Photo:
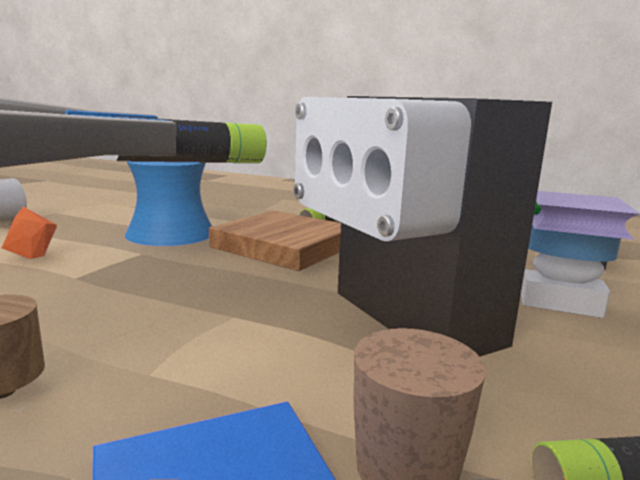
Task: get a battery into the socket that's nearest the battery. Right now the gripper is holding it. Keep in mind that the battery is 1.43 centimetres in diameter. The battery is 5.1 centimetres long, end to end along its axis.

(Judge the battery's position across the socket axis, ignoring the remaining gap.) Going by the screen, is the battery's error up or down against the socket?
The error is up on the screen.
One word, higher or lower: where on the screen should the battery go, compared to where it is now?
lower
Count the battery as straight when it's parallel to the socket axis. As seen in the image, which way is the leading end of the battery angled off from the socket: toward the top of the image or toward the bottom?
bottom
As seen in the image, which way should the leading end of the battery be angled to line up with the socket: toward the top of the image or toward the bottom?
top
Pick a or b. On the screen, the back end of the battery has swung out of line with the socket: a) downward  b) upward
b
